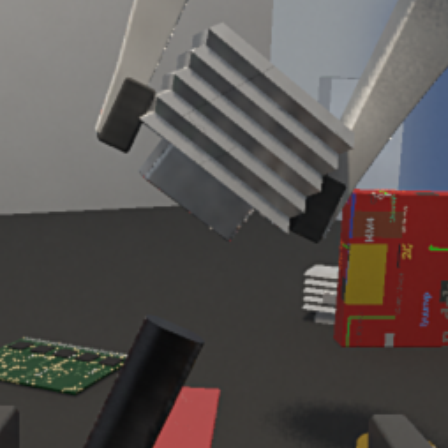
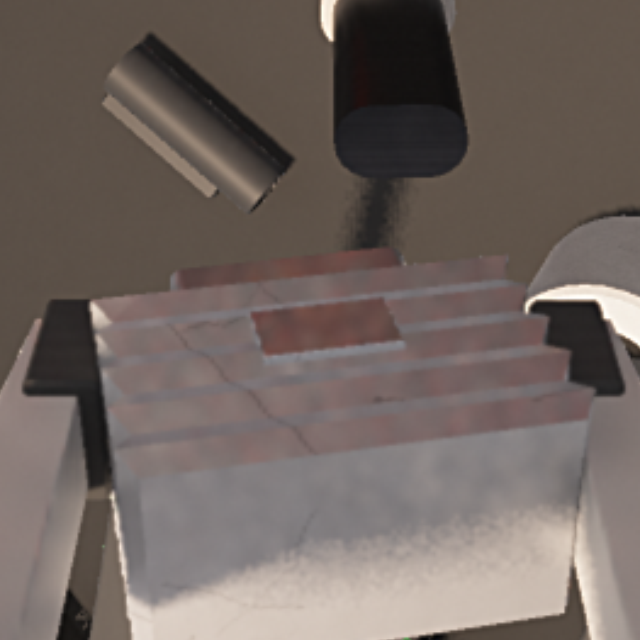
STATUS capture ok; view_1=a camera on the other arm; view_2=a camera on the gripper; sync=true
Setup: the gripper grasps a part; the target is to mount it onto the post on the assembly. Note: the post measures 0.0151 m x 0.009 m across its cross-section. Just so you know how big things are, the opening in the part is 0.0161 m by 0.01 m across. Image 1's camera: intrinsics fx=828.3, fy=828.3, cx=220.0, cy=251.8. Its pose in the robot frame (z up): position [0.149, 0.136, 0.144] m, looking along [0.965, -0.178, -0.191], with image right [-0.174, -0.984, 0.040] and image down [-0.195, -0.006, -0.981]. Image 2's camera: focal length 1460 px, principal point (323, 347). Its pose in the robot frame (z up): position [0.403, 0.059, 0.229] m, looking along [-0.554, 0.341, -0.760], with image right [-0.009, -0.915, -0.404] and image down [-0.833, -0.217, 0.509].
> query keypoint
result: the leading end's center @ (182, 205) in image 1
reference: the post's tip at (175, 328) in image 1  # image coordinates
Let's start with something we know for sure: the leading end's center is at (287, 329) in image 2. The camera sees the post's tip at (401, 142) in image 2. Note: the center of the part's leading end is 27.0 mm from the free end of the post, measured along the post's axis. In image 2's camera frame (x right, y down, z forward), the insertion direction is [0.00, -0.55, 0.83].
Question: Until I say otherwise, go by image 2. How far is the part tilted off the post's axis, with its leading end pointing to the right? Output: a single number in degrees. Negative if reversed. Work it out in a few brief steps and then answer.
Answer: Leading end at (287, 329)
30 mm back along its center line: (356, 520)
If it were straight, that would be at (280, 526)
The difference has a component of 76.1 px to the right
At about 12.12 px/mm, that's 76.1 / 12.12 = 6.3 mm
Its tail end leans asin(6.3 / 30) = 12° that way, so its leading end points to the left
Answer: -12
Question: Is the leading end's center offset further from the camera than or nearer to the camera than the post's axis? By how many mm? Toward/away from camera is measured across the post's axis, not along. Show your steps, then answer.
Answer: Image 2: leading end at (287, 329), post at (401, 142)
Image 1: leading end at (182, 205), post at (175, 328)
Let g be the gap along the axis, d the offset away from image 2's camera, and s the offset to the right in image 2
s ≈ -12.5 mm
In image 2 it looks 17.1 mm out along the axis: 0.43 g + 0.9 d + 0.08 s = 17.1
In image 1 it looks 24.3 mm out along the axis: 0.98 g - 0.2 d + 0.05 s = 24.3
Solving: g = 26.9 mm, d = 7.3 mm
Answer: further, 7.3 mm
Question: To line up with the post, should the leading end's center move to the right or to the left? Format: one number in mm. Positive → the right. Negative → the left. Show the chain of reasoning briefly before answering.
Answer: Leading end at (287, 329), post at (401, 142)
Gap along the axis ≈ 27.0 mm
Pushed straight on, it lands at (292, 201)
Its miss has a component of 110.3 px to the left
Scale that way ≈ 8.82 px/mm
Offset = 110.3 / 8.82 = 12.5 mm
Answer: +12.5
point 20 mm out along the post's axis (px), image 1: (213, 251)
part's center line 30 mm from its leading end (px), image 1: (267, 94)
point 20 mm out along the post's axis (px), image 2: (410, 228)
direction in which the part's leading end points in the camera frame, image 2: [-0.21, -0.54, 0.82]
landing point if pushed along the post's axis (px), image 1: (129, 316)
